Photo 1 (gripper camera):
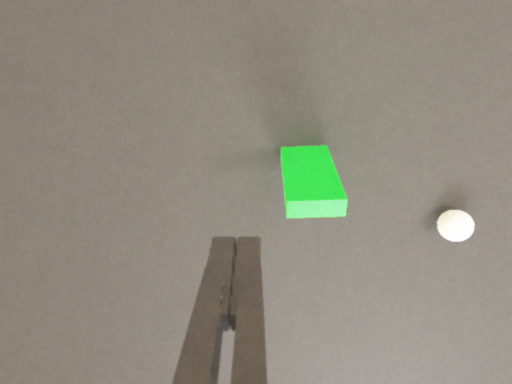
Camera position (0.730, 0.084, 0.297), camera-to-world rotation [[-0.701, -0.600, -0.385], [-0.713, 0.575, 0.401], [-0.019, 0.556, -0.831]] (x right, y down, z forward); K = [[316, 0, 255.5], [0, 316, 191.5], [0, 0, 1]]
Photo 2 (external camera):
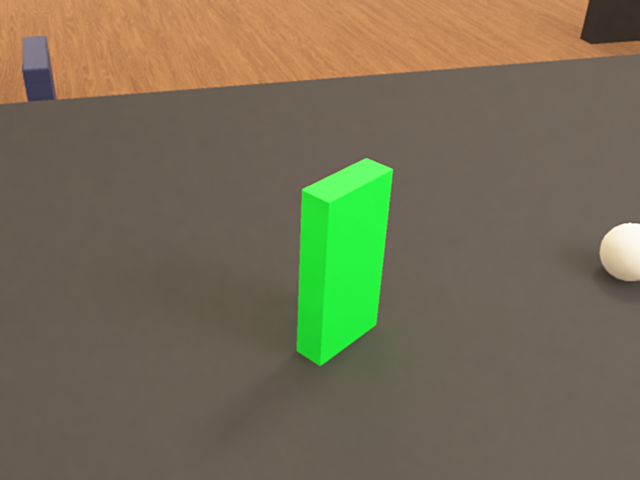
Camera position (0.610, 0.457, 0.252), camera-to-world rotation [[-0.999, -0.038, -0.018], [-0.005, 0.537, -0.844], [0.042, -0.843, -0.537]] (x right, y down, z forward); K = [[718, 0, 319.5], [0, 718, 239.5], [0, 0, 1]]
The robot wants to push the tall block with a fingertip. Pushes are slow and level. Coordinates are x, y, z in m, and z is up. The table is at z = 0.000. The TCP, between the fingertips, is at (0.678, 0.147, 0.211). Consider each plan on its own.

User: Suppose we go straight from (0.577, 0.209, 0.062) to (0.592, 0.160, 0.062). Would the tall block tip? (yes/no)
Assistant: yes

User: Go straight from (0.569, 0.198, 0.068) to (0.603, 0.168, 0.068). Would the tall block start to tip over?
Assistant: Yes
